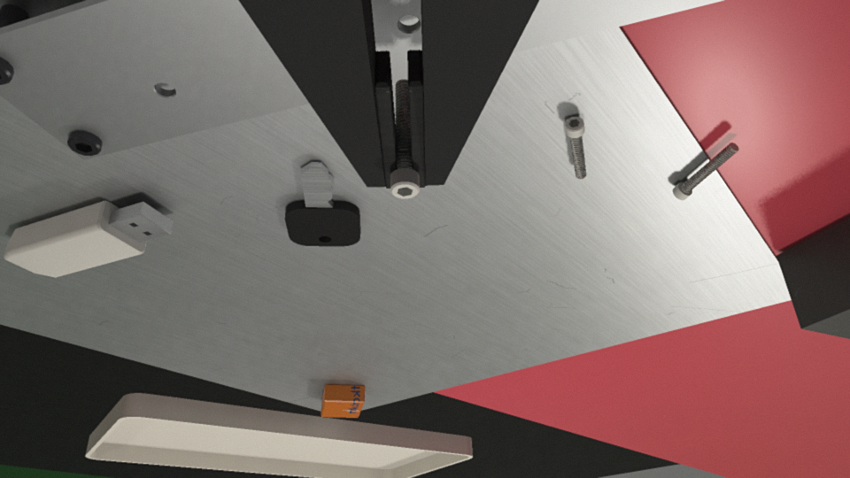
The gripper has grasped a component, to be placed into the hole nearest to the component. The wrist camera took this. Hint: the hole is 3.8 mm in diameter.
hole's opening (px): [409, 24]
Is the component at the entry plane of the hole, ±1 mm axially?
no
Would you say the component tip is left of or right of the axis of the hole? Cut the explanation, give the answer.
left
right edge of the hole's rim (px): [419, 24]
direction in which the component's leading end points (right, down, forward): [-0.03, -0.86, 0.50]
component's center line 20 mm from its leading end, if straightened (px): [405, 177]
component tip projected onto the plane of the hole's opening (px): [403, 42]
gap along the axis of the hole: 10 mm
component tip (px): [403, 84]
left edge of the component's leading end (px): [395, 84]
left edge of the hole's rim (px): [398, 24]
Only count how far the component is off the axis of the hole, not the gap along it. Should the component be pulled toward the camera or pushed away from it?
pulled
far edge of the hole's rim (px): [409, 32]
